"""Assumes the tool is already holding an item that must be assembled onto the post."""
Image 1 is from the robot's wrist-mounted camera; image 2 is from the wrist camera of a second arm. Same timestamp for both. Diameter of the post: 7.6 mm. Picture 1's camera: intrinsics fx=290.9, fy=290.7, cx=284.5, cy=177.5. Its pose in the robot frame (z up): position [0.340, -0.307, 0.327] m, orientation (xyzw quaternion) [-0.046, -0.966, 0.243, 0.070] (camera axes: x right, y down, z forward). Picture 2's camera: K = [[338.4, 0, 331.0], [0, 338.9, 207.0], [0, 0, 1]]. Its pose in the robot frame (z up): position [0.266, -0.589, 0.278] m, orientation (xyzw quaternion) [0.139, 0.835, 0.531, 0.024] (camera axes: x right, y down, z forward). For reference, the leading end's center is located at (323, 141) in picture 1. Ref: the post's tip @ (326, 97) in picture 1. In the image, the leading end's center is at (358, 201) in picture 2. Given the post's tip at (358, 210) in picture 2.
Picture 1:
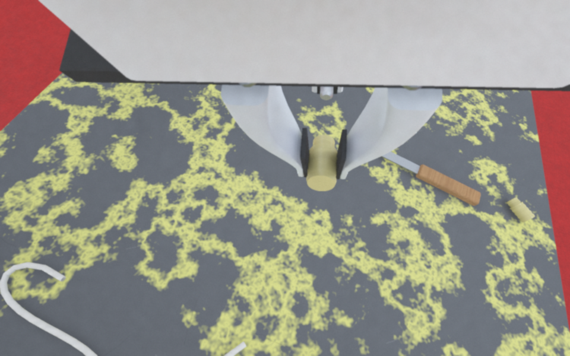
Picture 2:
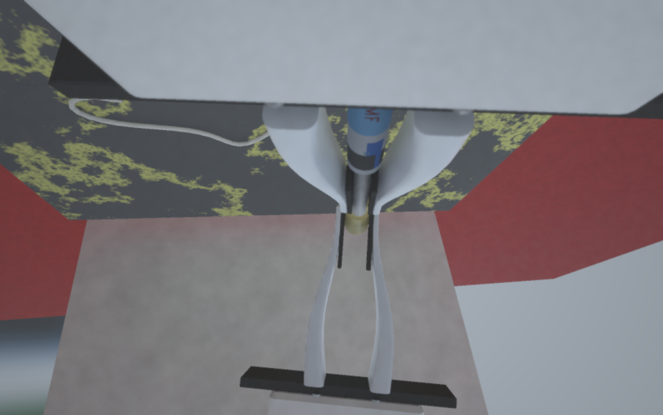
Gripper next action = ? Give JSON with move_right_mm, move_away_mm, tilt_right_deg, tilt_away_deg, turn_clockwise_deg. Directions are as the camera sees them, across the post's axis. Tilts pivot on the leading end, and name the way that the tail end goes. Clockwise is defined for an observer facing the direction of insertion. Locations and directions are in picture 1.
{"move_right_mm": 0.0, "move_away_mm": -14.0, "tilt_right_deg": 1, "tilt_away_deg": 10, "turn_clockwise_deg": 0}
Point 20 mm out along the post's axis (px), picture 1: (324, 125)
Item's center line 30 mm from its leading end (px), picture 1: (321, 182)
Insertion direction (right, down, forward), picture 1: [0.10, -0.90, 0.41]
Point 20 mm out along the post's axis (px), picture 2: (357, 222)
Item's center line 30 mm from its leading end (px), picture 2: (356, 224)
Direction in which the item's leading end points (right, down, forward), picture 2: [-0.01, -0.51, -0.86]
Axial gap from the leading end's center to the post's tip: 2.2 cm
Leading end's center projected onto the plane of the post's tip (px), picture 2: (360, 186)
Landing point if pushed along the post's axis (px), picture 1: (325, 112)
